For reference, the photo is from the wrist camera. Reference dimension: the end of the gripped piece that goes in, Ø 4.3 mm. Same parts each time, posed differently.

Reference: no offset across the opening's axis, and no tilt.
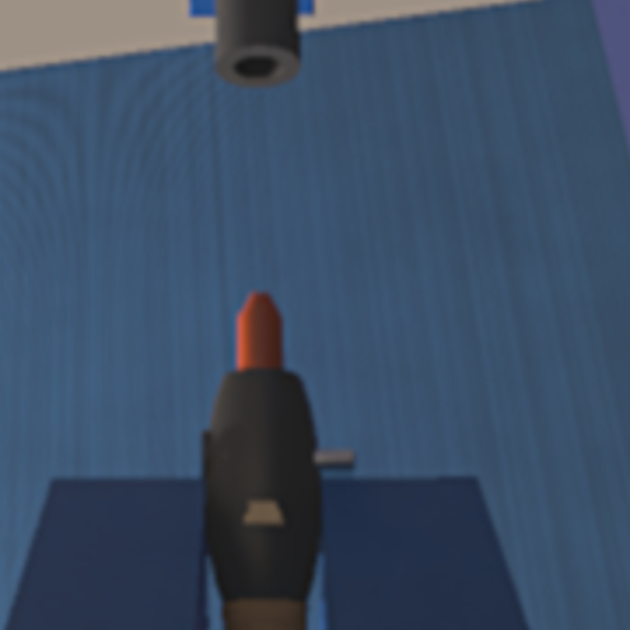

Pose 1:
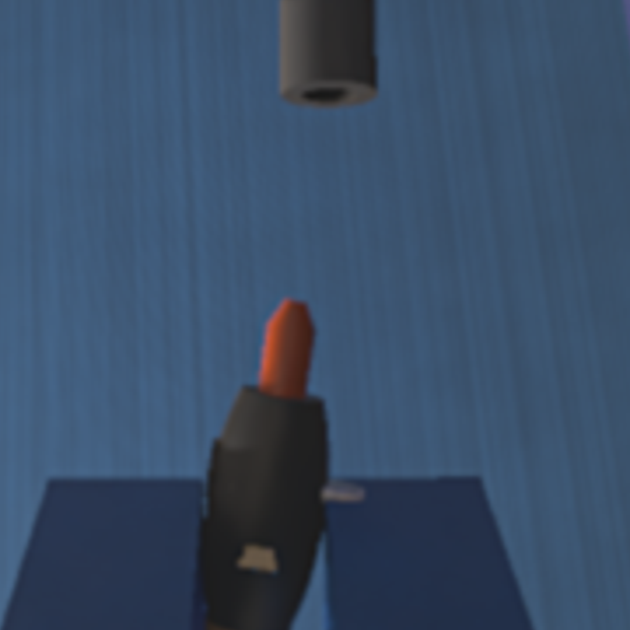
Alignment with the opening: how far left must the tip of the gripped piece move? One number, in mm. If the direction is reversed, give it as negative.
-3
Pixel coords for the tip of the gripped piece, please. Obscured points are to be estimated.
[296, 300]
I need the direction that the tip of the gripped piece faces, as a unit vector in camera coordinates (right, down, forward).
[0.15, -0.99, 0.02]

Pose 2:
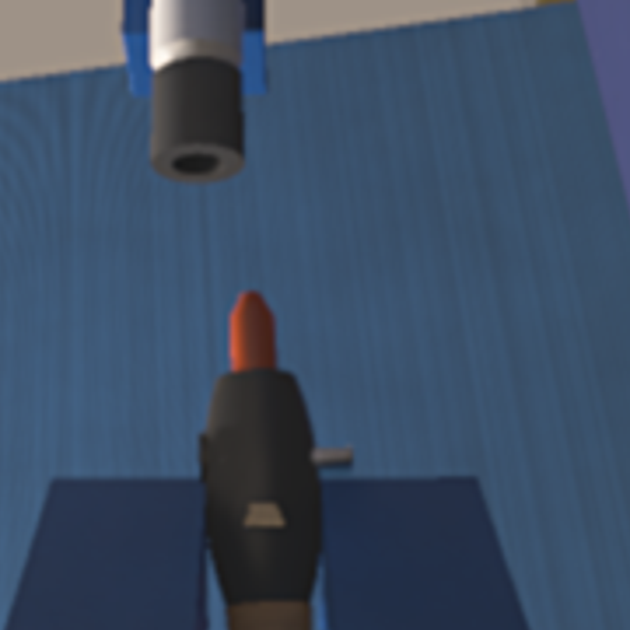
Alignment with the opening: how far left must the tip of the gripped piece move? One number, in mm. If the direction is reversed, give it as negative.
+5
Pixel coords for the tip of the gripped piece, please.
[251, 294]
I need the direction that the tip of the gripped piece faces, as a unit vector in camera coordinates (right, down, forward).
[-0.04, -0.92, 0.40]

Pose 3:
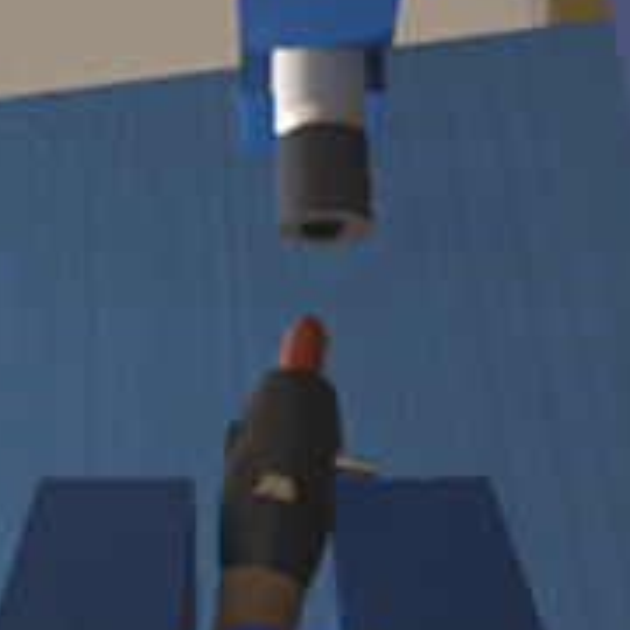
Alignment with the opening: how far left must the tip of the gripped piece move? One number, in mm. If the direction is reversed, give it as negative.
-2
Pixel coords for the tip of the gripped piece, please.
[310, 318]
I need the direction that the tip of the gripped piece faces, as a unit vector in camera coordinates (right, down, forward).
[0.20, -0.75, 0.64]

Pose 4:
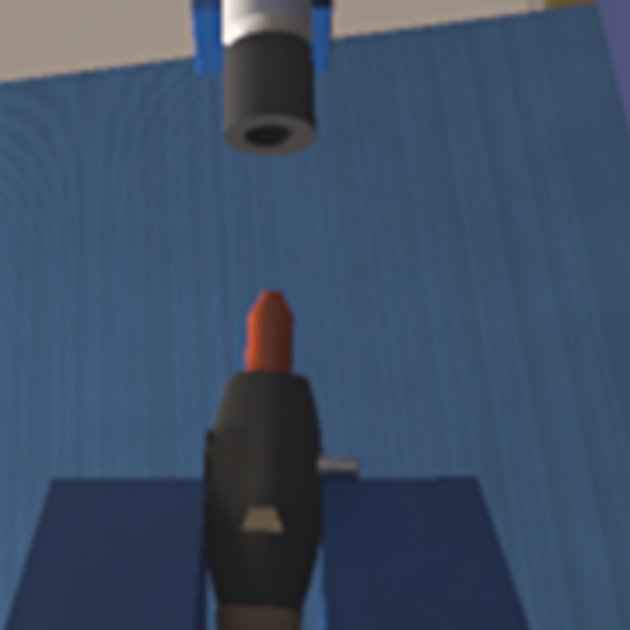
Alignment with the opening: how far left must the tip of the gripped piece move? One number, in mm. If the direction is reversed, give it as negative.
0
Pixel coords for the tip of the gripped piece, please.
[273, 292]
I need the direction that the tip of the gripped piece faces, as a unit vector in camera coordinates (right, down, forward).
[0.06, -0.93, 0.35]

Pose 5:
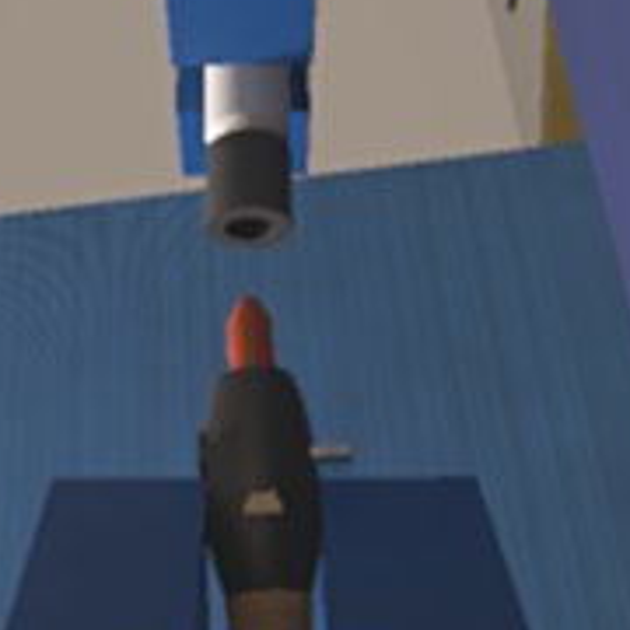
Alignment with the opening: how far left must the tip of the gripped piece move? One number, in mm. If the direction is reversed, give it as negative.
0
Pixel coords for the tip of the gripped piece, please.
[249, 299]
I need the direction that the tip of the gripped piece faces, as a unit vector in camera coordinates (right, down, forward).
[-0.04, -0.87, 0.50]
